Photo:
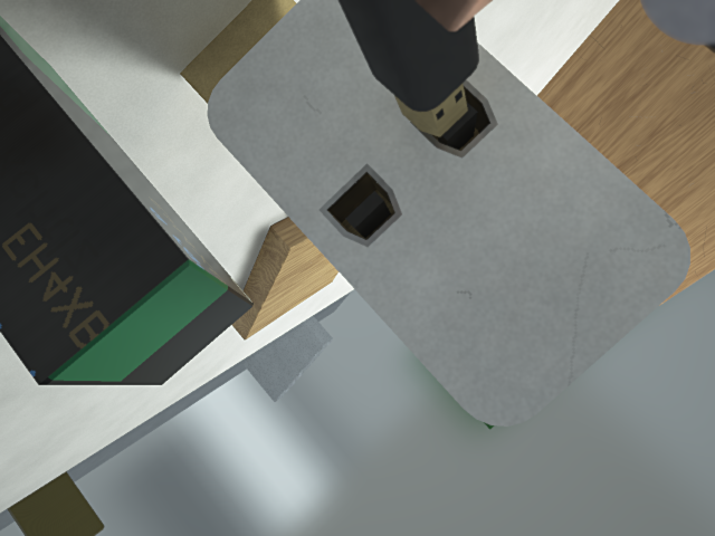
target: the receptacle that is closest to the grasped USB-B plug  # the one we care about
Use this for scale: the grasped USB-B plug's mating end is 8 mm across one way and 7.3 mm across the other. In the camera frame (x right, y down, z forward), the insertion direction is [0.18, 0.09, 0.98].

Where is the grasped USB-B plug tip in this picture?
(437, 110)
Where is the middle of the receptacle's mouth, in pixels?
(457, 119)
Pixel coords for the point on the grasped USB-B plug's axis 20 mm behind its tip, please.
(412, 25)
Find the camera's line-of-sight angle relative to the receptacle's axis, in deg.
21°
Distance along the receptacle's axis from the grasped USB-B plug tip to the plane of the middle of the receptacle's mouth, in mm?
2.0 mm
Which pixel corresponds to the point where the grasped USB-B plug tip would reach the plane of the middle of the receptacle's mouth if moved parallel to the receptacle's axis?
(437, 115)
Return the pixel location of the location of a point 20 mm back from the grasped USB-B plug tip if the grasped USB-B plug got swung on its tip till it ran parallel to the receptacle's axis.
(434, 43)
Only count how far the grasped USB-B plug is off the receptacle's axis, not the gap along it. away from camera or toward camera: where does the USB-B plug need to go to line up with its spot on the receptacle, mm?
toward camera, 0.8 mm
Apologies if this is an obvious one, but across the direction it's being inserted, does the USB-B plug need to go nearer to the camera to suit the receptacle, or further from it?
nearer
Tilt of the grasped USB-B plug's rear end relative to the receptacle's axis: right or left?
left
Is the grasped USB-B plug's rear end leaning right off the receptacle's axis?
no
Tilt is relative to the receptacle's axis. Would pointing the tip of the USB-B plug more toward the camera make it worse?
Yes
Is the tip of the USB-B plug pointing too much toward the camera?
Yes
